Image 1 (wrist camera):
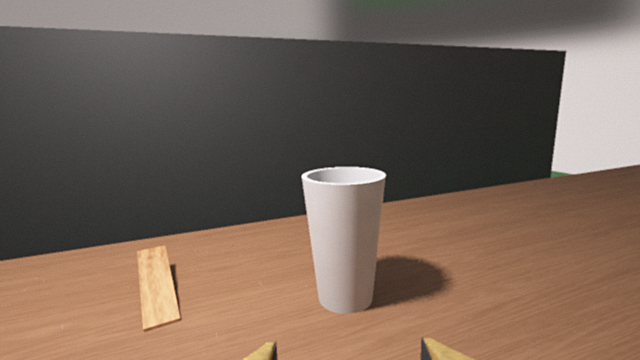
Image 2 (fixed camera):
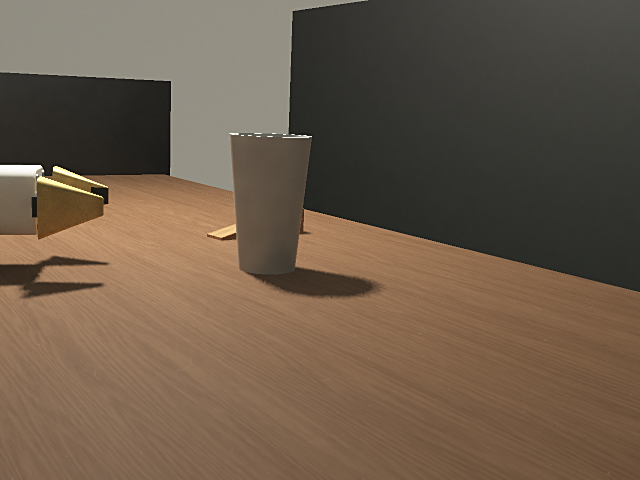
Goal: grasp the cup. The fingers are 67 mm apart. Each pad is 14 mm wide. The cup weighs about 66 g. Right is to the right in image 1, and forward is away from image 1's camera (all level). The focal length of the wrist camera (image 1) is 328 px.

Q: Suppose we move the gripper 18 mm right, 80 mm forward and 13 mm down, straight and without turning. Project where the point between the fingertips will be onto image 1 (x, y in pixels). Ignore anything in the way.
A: [364, 285]

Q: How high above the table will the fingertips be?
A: 42 mm

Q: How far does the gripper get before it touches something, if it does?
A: All the way

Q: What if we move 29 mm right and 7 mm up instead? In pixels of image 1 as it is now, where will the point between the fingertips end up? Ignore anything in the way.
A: [411, 338]

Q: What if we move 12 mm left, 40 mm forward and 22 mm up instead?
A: [320, 269]
